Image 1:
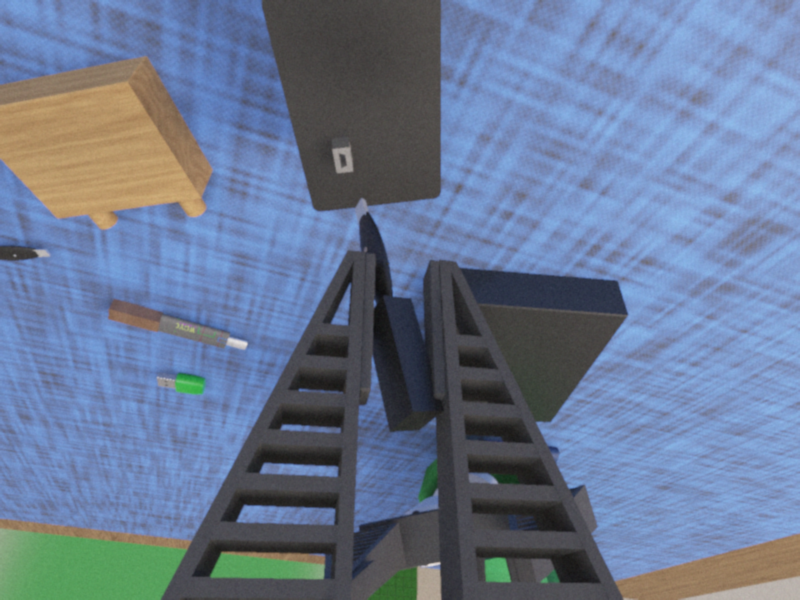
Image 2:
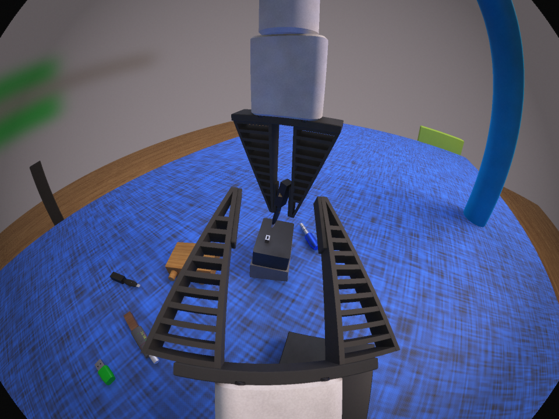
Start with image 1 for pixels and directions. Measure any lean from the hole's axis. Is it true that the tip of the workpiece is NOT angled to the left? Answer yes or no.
no
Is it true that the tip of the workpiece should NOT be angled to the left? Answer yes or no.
yes
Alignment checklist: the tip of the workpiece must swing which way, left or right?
right
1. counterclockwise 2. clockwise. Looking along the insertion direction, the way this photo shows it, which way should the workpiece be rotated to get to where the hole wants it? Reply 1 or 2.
1
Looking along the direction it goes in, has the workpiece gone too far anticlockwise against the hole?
No
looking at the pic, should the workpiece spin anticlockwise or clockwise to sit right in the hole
anticlockwise
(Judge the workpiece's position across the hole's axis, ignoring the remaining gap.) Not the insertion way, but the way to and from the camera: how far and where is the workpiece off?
0.8 mm too far from the camera
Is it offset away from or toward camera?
Away
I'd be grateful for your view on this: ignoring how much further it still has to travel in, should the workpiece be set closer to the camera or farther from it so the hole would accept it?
closer
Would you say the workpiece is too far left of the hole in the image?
No
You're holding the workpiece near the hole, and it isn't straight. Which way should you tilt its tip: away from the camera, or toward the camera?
away
